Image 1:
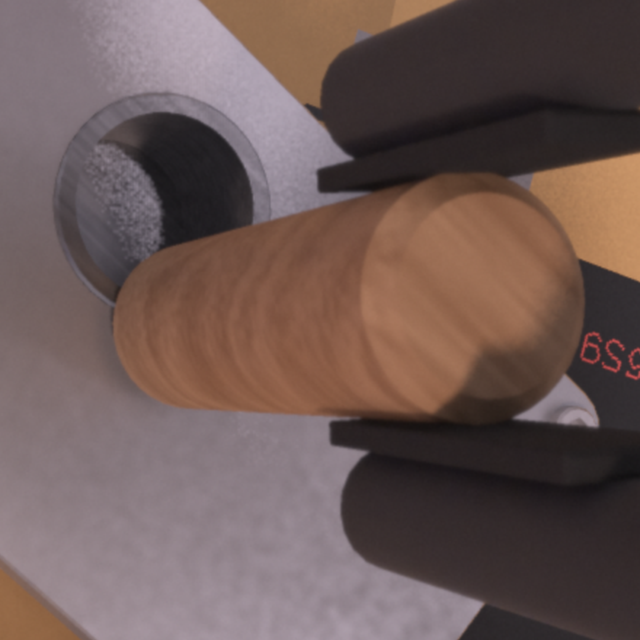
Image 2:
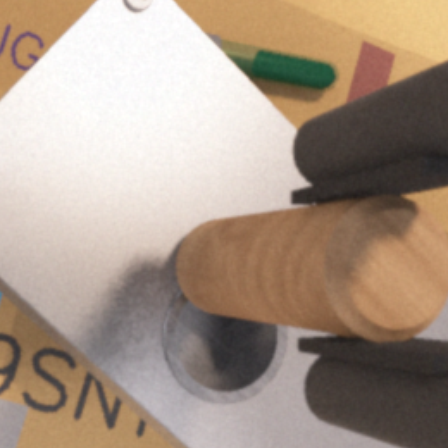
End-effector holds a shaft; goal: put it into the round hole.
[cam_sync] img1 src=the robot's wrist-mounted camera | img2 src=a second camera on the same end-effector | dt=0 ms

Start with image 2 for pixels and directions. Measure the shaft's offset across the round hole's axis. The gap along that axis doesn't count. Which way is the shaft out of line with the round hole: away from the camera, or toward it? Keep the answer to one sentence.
It is out of line toward the camera.

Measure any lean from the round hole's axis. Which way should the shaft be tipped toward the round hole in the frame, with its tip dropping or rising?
dropping

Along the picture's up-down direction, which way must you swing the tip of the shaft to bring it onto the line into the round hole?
Downward

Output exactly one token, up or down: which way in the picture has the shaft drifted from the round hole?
up

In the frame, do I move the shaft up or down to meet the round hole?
down
